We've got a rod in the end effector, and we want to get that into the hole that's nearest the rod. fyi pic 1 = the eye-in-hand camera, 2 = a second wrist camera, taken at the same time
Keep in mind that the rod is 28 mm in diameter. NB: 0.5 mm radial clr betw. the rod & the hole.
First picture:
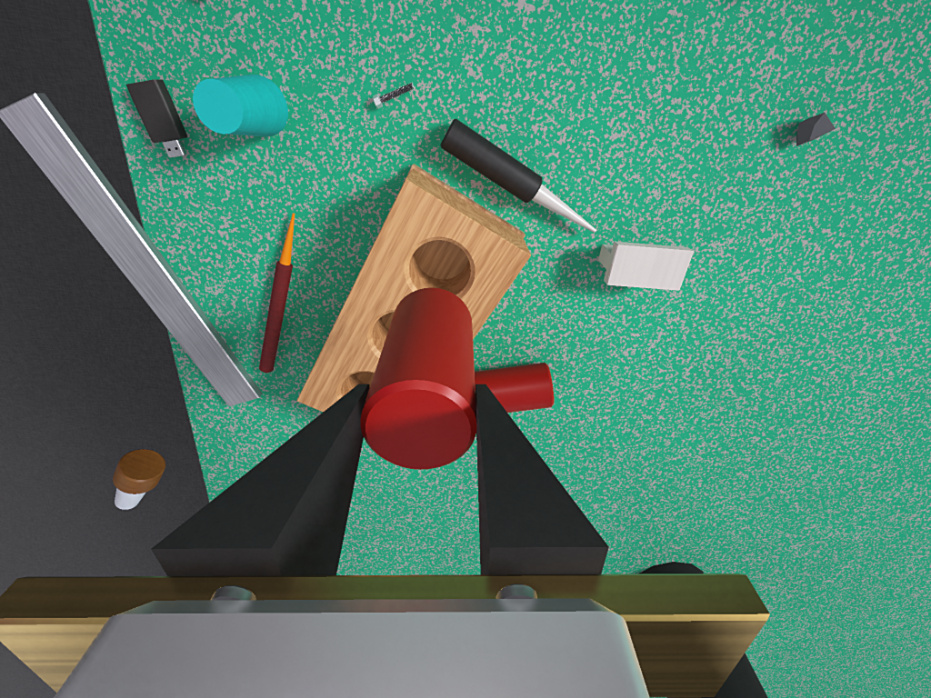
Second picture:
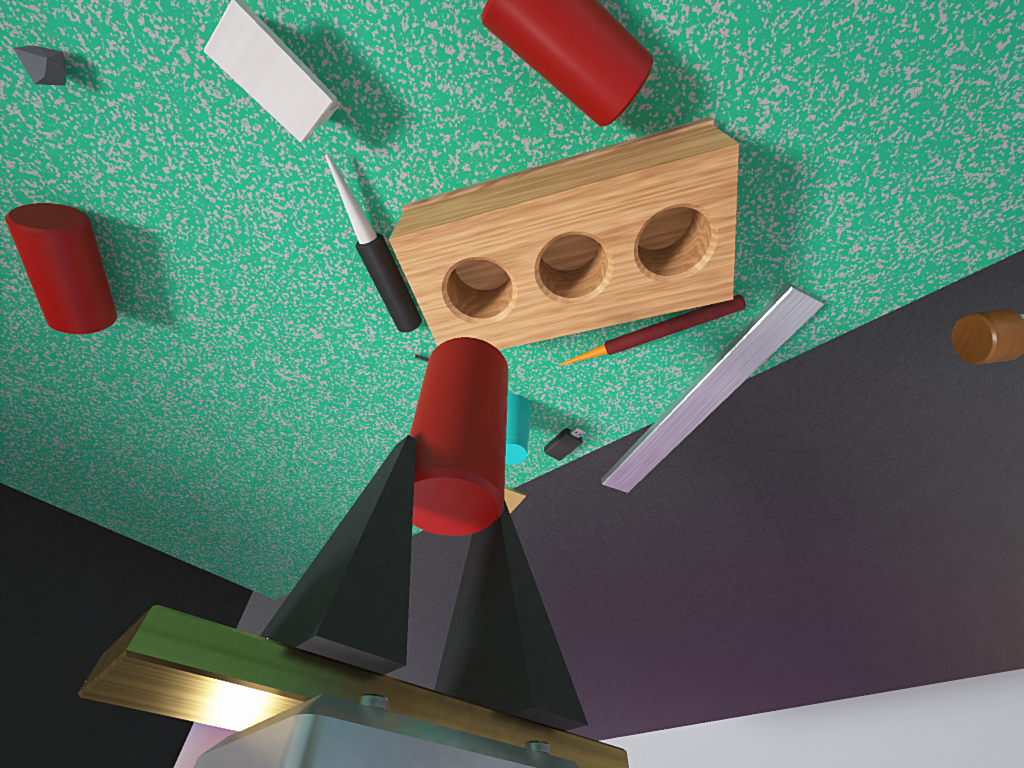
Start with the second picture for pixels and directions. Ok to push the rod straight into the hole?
Yes. It's lined up and straight, so slide it straight in.

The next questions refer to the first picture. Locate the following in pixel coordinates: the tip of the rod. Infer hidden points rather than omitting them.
[432, 322]

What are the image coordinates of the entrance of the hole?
[439, 272]

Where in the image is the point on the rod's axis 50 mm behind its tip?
[421, 412]

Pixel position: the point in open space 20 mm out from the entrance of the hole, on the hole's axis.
[437, 288]

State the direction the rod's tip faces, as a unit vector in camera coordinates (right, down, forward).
[-0.01, -0.51, 0.86]

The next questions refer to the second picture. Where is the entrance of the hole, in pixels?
[479, 292]

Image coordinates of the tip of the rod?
[468, 367]

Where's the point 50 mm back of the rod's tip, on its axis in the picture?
[451, 484]

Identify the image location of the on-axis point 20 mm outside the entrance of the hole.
[476, 316]

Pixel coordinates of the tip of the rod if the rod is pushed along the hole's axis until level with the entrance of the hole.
[479, 292]

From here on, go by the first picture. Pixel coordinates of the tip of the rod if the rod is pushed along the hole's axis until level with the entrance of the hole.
[439, 271]
